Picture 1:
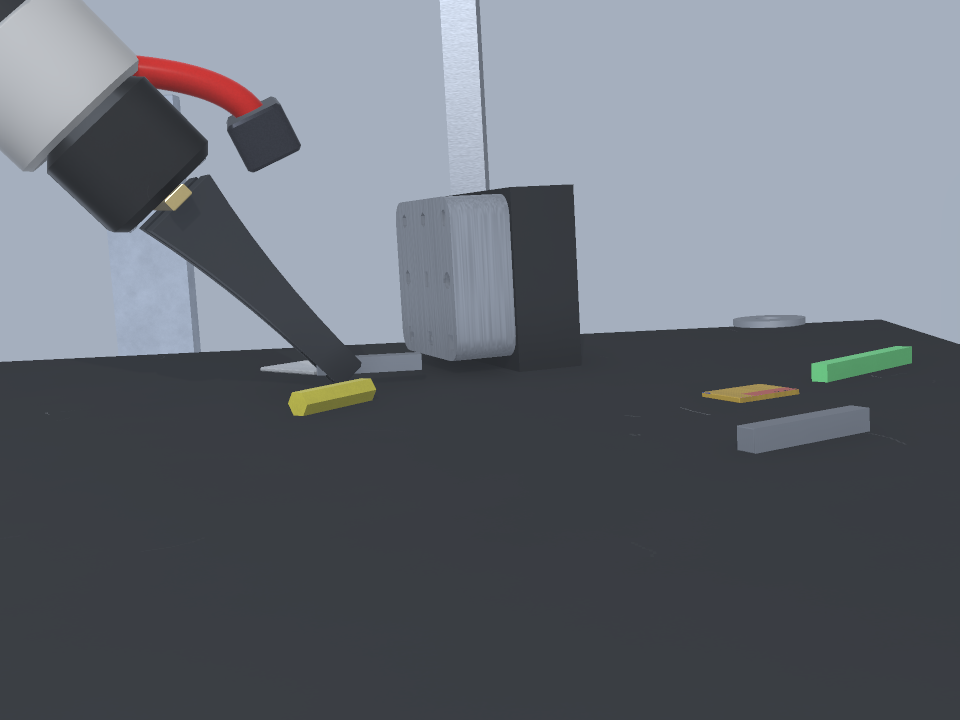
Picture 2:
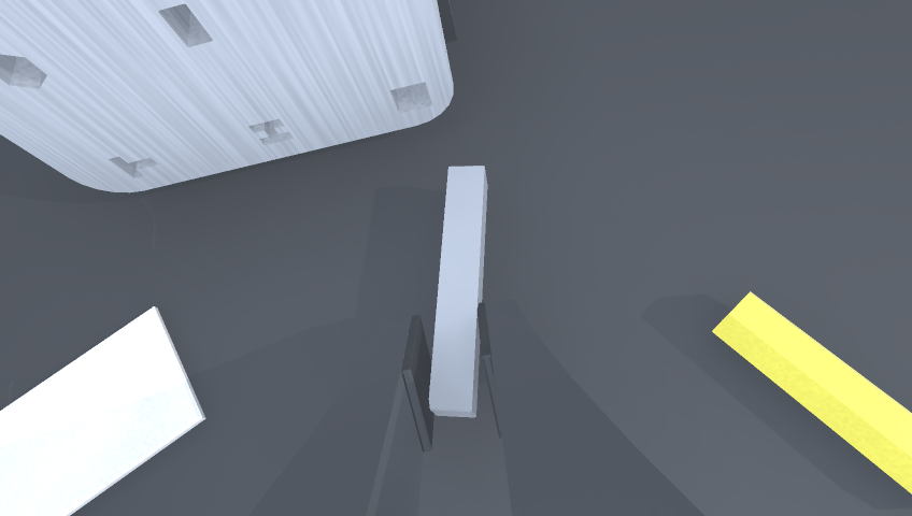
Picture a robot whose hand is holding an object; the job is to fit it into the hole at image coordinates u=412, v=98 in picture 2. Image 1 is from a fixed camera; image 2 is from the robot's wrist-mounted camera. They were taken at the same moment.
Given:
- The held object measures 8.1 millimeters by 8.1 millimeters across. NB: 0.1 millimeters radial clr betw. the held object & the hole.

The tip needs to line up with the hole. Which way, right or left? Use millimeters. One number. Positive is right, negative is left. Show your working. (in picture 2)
Tip at (468, 175), hole at (412, 98)
Gap along the axis ≈ 19.7 mm
Pushed straight in, it lands at (455, 108)
Its miss has a component of 41.1 px right
Scale that way ≈ 4.17 px/mm
Offset = 41.1 / 4.17 = 9.9 mm
Final answer: -9.9
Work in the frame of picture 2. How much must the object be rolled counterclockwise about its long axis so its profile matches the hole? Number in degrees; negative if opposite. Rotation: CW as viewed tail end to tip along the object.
2
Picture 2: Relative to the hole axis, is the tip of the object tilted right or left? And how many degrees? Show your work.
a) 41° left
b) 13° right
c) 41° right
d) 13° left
Tip at (468, 175)
50 mm back along its center line: (453, 397)
If it were straight, that would be at (511, 393)
The difference has a component of 57.1 px left
At about 5.24 px/mm, that's 57.1 / 5.24 = 10.9 mm
Its tail end leans asin(10.9 / 50) = 13° that way, so its tip points right
Final answer: b
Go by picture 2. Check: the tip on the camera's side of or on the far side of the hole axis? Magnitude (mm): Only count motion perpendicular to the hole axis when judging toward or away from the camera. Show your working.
Picture 2: tip at (468, 175), hole at (412, 98)
Picture 1: tip at (421, 360), hole at (450, 342)
Let g be the gap along the axis, d the offset away from picture 2's camera, and s the offset to the right in picture 2
s ≈ 9.8 mm
In picture 2 it looks 18.4 mm out along the axis: 0.75 g + 0.67 d - 0.03 s = 18.4
In picture 1 it looks 7.8 mm across the axis (down is positive): 0.98 d + 0.19 s = 7.8
Solving: g = 19.5 mm, d = 6.1 mm
Final answer: 6.1 mm to the far side
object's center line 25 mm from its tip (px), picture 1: (372, 363)
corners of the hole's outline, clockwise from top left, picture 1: (447, 334), (452, 335), (453, 351), (448, 349)
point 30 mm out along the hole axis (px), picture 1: (395, 347)
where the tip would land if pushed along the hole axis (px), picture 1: (457, 357)
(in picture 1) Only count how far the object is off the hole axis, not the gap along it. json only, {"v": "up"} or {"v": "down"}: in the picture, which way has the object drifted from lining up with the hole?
{"v": "down"}
